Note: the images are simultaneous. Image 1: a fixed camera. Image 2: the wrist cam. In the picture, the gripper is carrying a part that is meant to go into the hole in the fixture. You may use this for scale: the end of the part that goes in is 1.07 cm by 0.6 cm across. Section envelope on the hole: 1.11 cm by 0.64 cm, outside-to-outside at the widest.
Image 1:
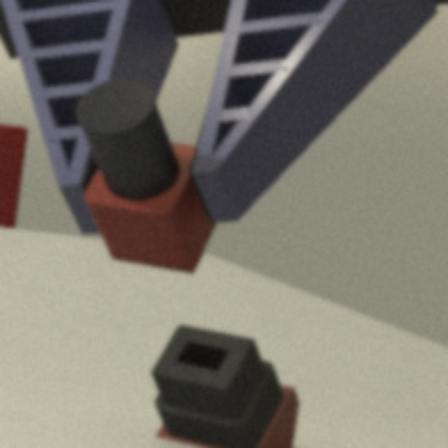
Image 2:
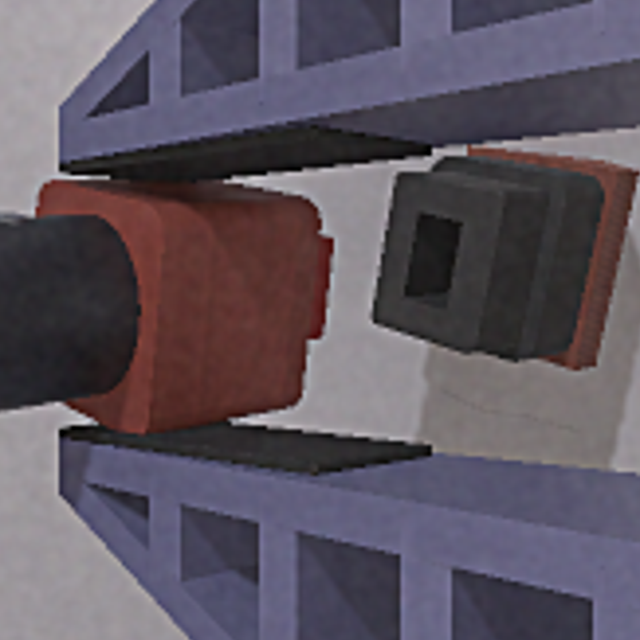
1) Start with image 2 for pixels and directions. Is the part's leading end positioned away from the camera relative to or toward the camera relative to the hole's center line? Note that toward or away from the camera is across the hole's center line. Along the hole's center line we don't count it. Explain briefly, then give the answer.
Image 2: tip at [308, 281], hole at [432, 260]
Image 1: tip at [177, 260], hole at [202, 355]
Let g be the gap along the axis, d the offset away from image 2's camera, and s the offset downward in image 2
s ≈ 1.2 mm
In image 2 it looks 12.5 mm out along the axis: 0.56 g + 0.83 d - 0.01 s = 12.5
In image 1 it looks 21.2 mm out along the axis: 0.69 g - 0.66 d - 0.3 s = 21.2
Solving: g = 27.8 mm, d = -3.7 mm
So: toward

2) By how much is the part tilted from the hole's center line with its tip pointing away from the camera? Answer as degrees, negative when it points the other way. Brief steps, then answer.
Tip at [308, 281]
30 mm back along its center line: [74, 306]
If it were straight, that would be at [85, 301]
The difference has a component of 11.8 px away from the camera
At about 7.01 px/mm, that's 11.8 / 7.01 = 1.7 mm
Its tail end leans asin(1.7 / 30) = 3° that way, so its tip points toward the camera
So: -3

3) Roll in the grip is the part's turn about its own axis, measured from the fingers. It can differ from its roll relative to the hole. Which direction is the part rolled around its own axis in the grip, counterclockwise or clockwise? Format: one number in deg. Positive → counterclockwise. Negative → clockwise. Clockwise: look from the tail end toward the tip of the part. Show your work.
Across its tip, its midline runs from [303, 328] to [314, 234]
Square in the fingers, that would run from [311, 330] to [305, 233]
So it's rolled about 13° clockwise
So: -13

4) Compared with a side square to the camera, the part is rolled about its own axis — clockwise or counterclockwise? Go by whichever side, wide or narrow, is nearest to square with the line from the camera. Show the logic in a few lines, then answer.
Across its tip, its midline runs from [303, 328] to [314, 234]
Square to the camera, that would run from [314, 329] to [303, 233]
So it's rolled about 17° clockwise
So: clockwise
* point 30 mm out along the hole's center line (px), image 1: [166, 266]
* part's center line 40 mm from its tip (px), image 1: [127, 136]
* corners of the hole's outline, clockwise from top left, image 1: [187, 341], [229, 349], [218, 371], [175, 362]
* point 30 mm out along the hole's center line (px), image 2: [267, 273]
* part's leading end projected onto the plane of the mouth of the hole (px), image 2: [459, 268]
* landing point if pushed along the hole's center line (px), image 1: [210, 343]

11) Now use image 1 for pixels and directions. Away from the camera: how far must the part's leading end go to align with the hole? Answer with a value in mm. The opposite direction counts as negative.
-2.8

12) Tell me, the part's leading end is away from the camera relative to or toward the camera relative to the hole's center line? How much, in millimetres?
away, 2.8 mm
